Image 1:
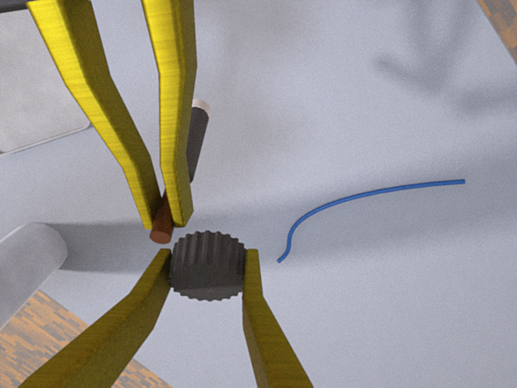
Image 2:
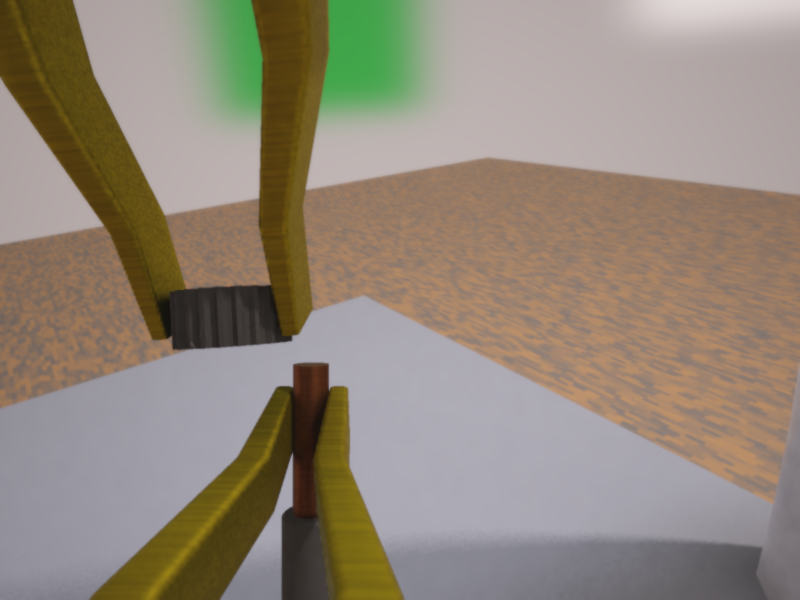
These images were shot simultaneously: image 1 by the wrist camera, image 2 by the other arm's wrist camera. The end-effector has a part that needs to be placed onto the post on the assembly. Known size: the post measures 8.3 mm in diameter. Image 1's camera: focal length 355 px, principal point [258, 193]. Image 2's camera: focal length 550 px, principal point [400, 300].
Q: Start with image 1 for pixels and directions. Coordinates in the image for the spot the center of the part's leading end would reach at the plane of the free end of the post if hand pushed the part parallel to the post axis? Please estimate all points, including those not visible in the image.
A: [211, 243]
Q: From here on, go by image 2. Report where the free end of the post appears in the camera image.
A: [311, 364]
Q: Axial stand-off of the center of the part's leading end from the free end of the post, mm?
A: 4.1 mm
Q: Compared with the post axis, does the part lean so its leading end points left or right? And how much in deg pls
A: Right, 3°
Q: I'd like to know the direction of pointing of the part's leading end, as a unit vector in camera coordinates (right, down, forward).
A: [0.06, 1.00, -0.03]
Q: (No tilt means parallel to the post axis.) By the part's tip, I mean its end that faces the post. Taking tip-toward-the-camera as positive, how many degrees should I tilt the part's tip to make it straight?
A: -2 degrees
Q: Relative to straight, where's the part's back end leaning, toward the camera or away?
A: It's leaning away from the camera.
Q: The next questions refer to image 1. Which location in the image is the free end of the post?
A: [160, 237]
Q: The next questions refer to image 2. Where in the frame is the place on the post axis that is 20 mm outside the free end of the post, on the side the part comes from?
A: [311, 277]
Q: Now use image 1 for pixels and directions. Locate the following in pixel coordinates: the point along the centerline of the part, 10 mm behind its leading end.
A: [208, 276]
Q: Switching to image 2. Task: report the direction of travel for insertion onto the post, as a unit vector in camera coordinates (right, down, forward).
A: [0.00, 1.00, 0.00]
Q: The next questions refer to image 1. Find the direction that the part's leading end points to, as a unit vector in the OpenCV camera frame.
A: [-0.01, -0.74, 0.67]
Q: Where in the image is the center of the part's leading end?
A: [210, 252]
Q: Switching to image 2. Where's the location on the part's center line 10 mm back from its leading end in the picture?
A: [231, 303]
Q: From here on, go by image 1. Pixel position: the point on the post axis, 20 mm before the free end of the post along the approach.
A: [146, 285]
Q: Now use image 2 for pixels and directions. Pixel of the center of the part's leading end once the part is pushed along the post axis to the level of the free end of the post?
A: [234, 362]
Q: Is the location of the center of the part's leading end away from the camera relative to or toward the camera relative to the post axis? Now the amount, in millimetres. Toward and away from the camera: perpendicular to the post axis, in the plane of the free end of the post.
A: Away, 8.9 mm
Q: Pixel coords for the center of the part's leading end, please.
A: [234, 344]
